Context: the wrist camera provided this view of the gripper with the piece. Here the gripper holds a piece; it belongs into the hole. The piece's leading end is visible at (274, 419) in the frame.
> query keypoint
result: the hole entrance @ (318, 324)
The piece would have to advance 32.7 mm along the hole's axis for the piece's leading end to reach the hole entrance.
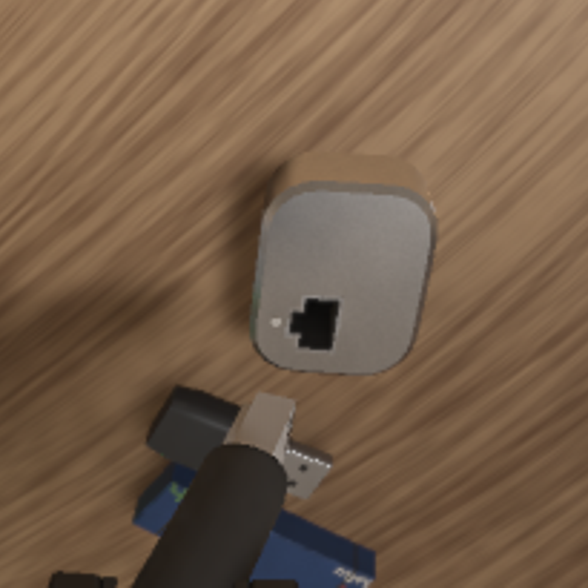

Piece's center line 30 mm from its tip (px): (211, 546)
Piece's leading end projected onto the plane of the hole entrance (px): (282, 320)

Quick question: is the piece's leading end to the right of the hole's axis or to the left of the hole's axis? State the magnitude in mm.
Left, 7.3 mm

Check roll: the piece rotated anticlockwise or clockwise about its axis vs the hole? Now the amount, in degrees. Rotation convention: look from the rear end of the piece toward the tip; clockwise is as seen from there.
Anticlockwise, 1 degree

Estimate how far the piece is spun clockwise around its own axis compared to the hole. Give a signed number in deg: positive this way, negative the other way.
-1

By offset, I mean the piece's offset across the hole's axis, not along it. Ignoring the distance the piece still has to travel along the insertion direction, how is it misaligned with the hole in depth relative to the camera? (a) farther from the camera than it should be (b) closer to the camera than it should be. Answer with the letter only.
b

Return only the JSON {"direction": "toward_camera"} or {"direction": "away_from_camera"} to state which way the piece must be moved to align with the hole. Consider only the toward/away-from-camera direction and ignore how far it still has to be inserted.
{"direction": "away_from_camera"}

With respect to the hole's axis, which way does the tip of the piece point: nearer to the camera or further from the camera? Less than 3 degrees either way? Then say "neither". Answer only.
Nearer

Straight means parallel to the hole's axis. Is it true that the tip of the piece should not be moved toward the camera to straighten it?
Yes
